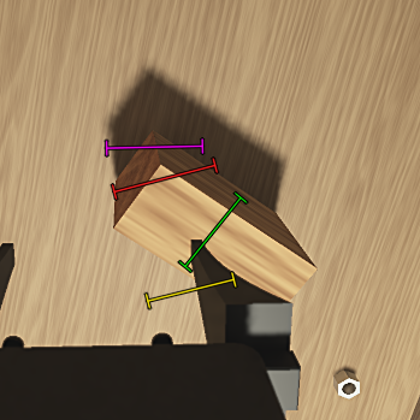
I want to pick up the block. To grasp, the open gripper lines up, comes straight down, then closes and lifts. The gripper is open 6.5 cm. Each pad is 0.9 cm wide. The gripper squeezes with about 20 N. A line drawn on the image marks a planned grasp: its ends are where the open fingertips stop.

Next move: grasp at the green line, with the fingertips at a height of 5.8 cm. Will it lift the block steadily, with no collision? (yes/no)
yes
